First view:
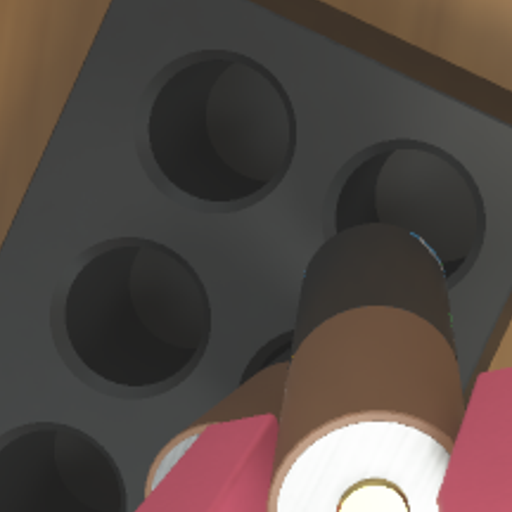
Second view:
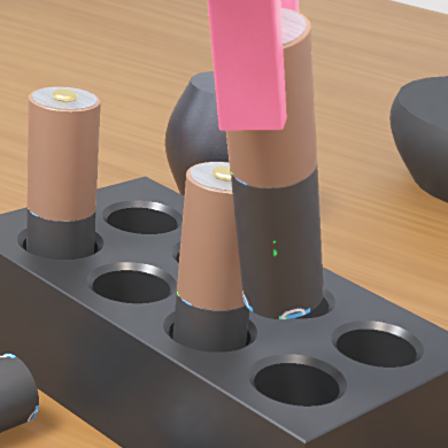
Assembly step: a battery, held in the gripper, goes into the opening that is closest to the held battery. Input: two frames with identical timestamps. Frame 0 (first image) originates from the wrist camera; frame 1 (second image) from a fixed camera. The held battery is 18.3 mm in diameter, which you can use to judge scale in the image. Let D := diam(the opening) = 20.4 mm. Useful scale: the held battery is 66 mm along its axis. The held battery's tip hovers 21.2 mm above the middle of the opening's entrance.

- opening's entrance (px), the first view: [403, 221]
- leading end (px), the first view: [374, 291]
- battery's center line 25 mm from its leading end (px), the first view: [374, 357]
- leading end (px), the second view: [283, 295]
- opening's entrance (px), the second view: [297, 379]
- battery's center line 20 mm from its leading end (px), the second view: [278, 221]
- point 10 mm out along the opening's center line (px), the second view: [303, 342]
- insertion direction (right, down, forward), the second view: [-0.12, 0.85, 0.52]
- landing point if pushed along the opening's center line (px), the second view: [272, 375]
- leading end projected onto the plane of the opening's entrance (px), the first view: [411, 262]
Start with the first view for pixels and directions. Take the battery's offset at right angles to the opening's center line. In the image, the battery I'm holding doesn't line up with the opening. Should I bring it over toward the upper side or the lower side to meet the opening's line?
upper
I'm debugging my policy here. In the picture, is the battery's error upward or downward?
Downward
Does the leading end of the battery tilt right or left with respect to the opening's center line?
left
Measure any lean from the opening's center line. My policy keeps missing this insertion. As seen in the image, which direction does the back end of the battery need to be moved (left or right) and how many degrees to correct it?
Left, 14 degrees
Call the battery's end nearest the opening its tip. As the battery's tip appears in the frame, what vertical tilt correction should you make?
Tip tilted down
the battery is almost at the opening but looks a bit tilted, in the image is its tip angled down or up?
its tip is angled up.
